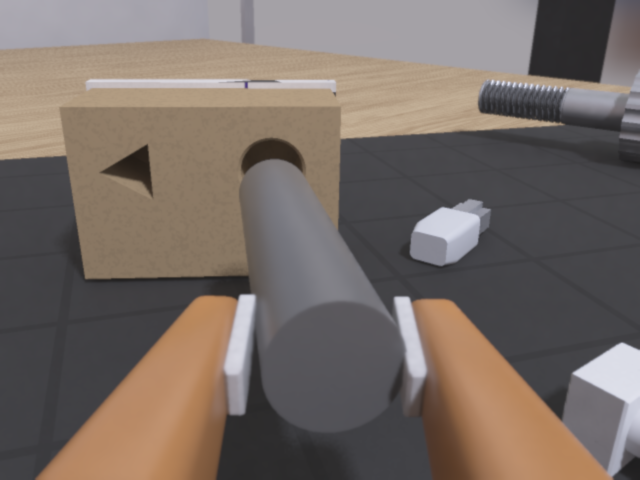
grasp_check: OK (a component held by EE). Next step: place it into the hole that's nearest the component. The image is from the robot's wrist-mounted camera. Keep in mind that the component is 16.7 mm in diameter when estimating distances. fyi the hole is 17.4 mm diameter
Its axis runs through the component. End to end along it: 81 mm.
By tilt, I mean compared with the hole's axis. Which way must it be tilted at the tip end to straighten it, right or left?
right
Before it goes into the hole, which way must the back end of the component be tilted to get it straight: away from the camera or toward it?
The back end must be tilted 4° away from the camera.
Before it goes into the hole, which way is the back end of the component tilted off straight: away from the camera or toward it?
The back end is tilted 4° toward the camera.
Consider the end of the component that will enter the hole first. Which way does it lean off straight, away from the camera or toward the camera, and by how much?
Away from the camera, 4°
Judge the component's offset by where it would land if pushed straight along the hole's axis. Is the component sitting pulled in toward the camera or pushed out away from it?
Pulled in toward the camera, 1.8 mm.
